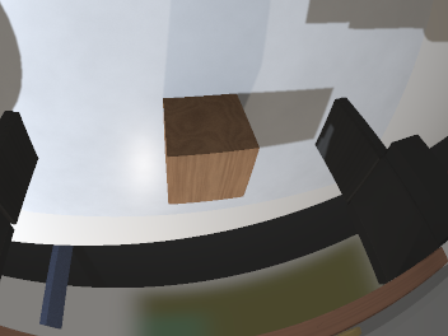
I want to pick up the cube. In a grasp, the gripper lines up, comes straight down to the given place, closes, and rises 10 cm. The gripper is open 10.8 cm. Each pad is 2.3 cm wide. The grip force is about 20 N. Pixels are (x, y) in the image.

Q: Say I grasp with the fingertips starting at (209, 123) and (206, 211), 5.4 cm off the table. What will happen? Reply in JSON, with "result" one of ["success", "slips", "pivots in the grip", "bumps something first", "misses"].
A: {"result": "success"}
